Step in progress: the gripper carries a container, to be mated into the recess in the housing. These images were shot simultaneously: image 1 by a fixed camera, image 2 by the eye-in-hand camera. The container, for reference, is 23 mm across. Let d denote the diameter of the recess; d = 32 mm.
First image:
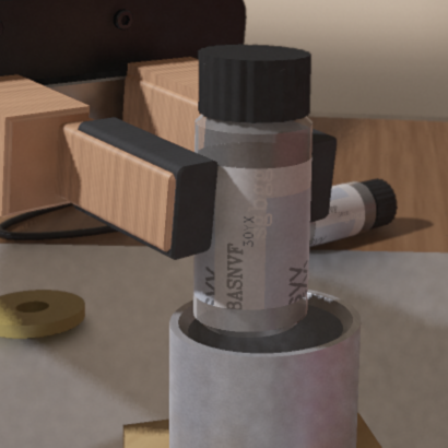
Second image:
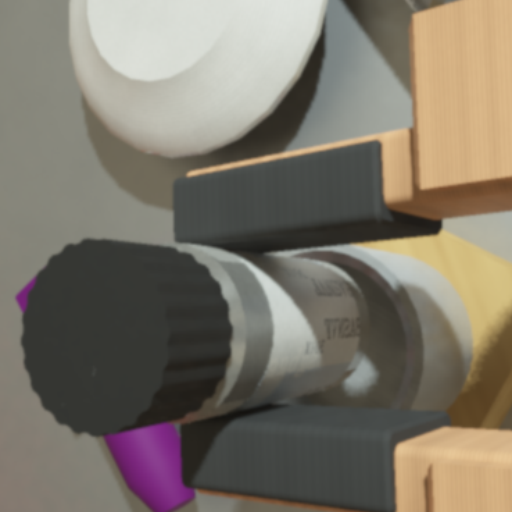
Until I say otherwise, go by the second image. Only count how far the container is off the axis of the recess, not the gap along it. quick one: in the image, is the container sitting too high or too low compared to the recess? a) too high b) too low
a

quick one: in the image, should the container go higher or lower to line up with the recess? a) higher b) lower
b
